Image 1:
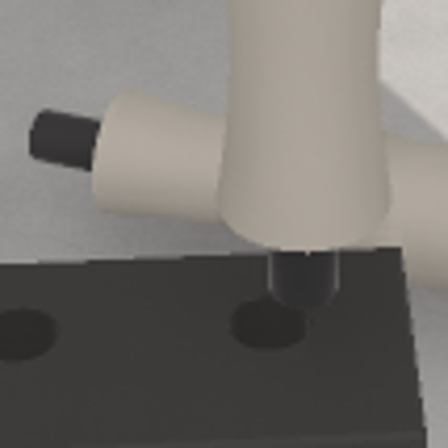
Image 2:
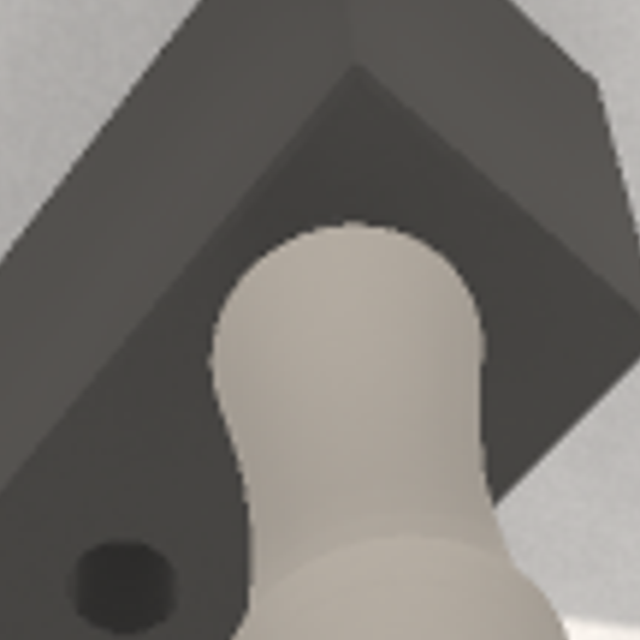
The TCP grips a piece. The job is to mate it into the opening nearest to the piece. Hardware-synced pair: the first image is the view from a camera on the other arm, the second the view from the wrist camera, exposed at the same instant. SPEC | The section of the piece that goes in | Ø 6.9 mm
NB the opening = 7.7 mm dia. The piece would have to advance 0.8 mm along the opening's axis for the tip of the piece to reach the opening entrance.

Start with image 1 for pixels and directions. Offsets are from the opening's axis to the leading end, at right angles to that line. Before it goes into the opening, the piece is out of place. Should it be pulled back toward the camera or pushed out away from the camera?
Pulled back
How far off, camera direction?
4.2 mm too far from the camera.
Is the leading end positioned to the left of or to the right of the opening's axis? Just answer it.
right
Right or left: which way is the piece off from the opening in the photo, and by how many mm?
Right, 3.4 mm
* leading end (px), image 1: [303, 286]
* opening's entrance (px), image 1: [269, 322]
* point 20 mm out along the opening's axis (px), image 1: [263, 153]
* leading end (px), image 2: [333, 269]
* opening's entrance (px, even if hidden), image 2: [344, 342]
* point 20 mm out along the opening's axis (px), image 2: [359, 509]
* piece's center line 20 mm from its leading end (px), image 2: [357, 435]
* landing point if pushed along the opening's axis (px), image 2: [333, 263]
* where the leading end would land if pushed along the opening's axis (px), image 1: [303, 293]
